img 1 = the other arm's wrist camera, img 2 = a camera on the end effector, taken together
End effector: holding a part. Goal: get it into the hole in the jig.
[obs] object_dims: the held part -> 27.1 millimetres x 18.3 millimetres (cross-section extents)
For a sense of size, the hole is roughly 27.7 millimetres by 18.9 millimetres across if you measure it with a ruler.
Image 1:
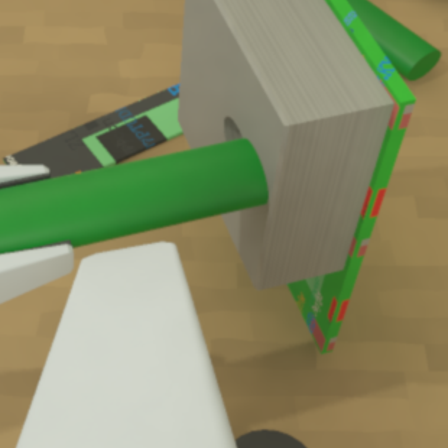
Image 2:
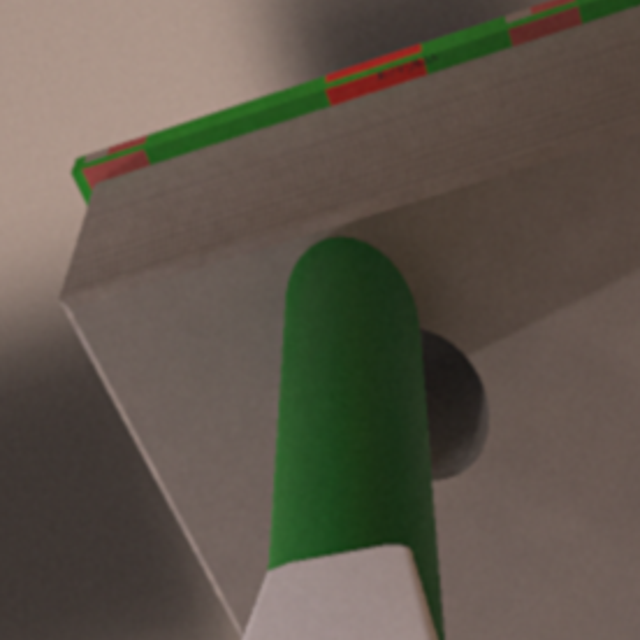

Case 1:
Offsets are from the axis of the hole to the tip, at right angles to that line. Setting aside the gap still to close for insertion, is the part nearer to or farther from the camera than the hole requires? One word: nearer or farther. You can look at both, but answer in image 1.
nearer
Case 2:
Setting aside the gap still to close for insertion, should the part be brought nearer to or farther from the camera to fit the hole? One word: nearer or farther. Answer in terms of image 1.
farther
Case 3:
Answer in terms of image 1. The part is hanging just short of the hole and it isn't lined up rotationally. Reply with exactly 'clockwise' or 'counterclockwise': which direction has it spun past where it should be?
clockwise
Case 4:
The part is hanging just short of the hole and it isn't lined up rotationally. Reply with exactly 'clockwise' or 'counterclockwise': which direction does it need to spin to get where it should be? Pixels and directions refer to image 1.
counterclockwise
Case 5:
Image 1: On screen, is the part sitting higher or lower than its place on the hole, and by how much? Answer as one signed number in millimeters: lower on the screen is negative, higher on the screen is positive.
-10 mm
